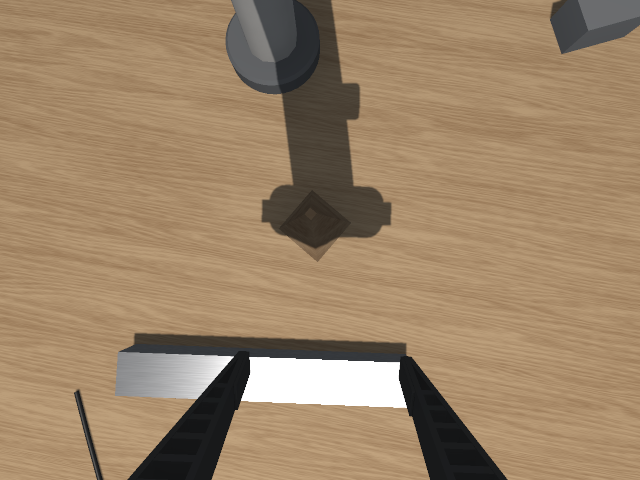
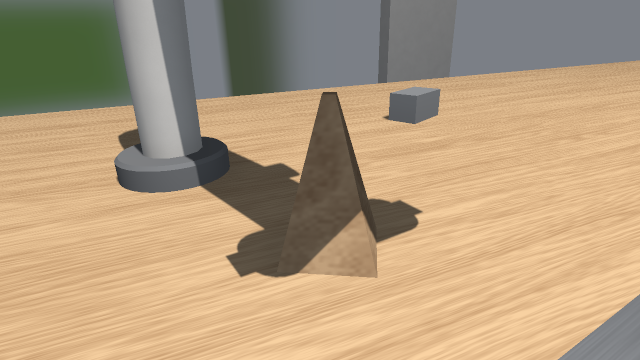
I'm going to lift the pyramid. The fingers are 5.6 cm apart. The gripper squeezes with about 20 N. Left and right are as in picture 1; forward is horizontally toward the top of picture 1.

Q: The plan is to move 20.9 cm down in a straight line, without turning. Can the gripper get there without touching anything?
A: No.
